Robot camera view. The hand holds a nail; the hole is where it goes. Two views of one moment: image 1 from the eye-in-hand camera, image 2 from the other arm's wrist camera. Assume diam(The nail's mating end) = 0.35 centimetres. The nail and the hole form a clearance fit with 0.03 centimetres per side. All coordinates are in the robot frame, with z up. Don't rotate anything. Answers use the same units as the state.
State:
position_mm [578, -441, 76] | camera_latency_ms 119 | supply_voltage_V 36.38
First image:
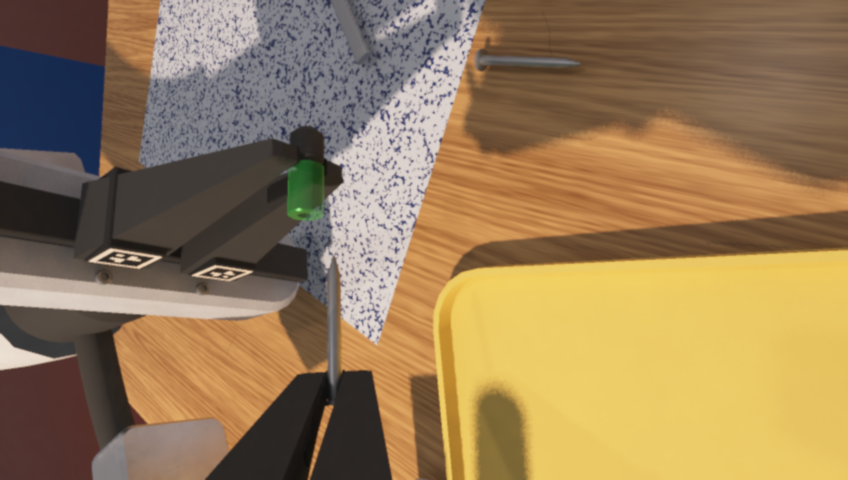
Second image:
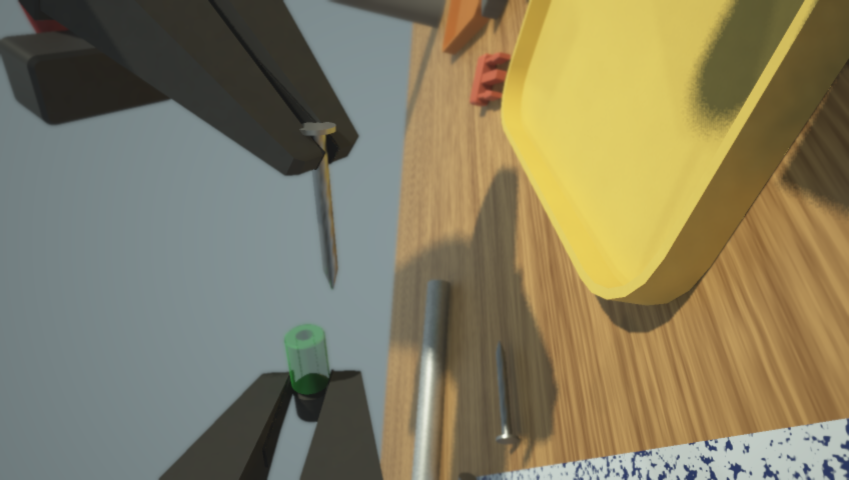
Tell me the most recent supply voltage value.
36.38 V
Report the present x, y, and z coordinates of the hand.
[578, -441, 76]
